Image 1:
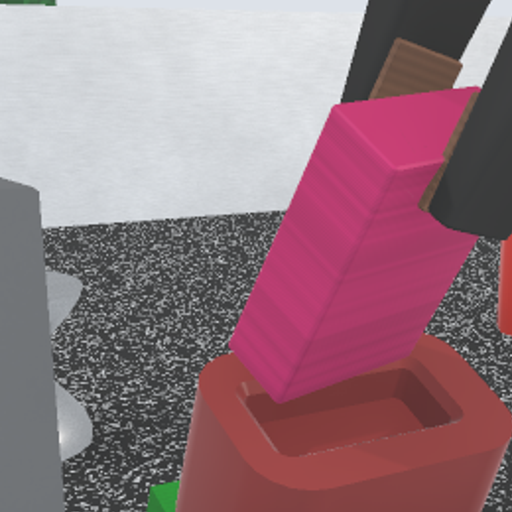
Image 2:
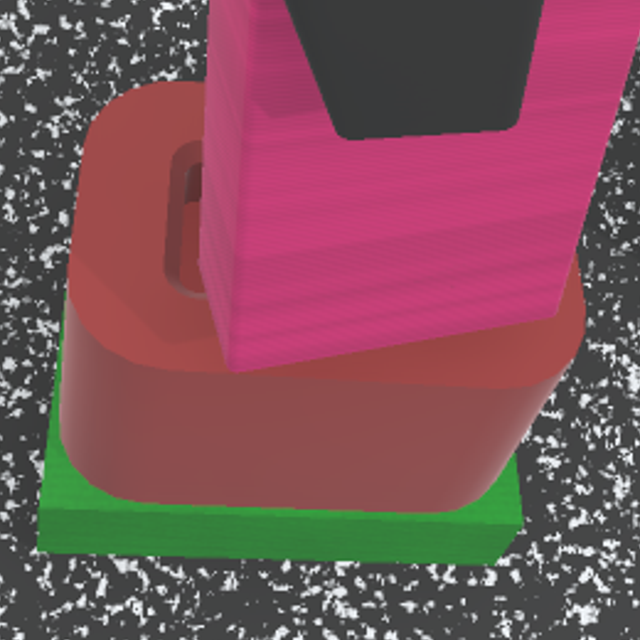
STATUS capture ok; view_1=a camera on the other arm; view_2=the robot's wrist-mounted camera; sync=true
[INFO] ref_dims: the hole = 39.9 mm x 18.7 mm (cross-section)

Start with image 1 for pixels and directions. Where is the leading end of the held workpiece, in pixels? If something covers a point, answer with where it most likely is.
(322, 351)

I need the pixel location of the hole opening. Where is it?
(352, 402)

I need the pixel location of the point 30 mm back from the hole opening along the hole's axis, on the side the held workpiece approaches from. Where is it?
(388, 277)

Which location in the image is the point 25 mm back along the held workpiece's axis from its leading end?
(369, 260)

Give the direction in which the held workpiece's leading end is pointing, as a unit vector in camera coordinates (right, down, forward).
[-0.40, 0.65, 0.64]

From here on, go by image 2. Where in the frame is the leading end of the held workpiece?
(378, 290)

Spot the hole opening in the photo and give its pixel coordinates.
(351, 227)

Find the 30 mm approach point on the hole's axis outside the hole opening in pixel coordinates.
(406, 64)

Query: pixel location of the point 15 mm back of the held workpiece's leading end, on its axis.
(394, 194)

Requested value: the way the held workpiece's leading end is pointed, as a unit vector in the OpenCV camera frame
[-0.13, 0.77, 0.63]

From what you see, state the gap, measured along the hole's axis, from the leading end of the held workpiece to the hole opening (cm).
0.45

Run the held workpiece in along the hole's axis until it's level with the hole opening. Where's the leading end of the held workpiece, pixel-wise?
(370, 310)

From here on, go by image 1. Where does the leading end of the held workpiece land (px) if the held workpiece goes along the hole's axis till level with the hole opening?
(317, 368)

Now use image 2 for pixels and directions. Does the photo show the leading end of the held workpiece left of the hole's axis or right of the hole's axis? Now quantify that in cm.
0.53 cm right

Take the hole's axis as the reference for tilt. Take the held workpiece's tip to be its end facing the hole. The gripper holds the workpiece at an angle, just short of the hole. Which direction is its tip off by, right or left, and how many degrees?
Right, 8 degrees

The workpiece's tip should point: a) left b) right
a

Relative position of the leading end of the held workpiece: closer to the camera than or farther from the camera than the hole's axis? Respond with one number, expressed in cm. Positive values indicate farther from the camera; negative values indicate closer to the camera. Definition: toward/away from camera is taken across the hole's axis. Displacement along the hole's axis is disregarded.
-1.02

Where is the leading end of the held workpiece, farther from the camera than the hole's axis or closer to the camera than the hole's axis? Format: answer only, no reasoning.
closer

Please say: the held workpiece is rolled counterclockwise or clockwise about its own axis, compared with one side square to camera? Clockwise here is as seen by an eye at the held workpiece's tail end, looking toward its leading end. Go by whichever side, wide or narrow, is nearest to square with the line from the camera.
counterclockwise

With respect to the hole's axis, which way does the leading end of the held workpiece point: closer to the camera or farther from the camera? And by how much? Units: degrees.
8° closer

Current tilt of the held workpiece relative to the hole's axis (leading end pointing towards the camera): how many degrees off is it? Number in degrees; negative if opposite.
8

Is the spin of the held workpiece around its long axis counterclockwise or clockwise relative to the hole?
counterclockwise

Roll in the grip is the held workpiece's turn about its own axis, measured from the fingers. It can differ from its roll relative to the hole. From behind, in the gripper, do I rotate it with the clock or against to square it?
with

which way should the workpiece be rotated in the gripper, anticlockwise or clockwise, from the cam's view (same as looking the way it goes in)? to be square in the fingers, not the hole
clockwise

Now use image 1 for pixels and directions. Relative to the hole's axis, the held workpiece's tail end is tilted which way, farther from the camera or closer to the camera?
closer

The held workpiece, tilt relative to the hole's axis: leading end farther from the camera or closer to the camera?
farther
